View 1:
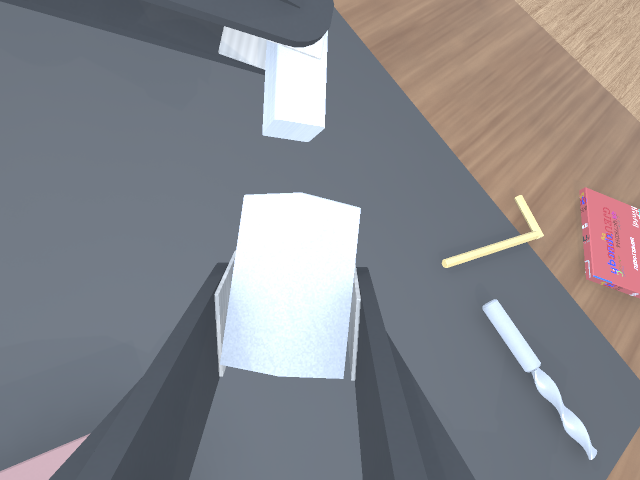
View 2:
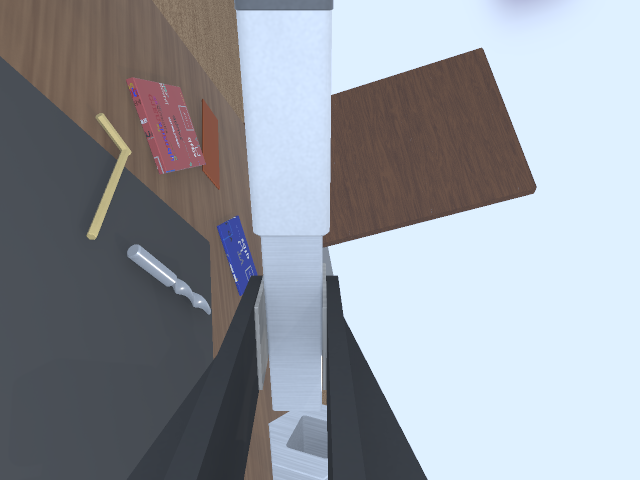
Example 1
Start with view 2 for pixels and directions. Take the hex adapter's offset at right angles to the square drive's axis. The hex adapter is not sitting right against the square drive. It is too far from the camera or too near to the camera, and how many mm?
Too far from the camera, by 1.9 mm.
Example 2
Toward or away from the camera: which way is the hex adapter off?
Away from the camera
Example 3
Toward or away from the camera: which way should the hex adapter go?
Toward the camera
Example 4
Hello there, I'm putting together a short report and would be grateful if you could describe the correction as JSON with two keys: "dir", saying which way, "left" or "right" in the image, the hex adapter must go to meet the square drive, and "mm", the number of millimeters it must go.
{"dir": "left", "mm": 4.4}
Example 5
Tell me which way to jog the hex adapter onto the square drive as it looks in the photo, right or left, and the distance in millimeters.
Left, 4.4 millimeters
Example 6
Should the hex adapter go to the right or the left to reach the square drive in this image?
The left
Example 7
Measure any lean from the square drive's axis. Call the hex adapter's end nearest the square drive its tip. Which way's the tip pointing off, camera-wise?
Away from the camera.
